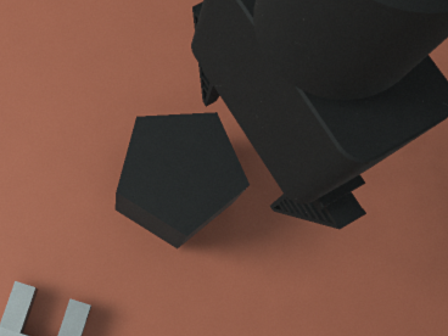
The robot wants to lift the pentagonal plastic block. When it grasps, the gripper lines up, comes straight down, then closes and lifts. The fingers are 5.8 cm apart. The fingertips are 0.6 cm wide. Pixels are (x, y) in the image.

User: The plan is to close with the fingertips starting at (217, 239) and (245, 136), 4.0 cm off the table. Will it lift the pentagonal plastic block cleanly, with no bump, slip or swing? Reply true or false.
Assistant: false
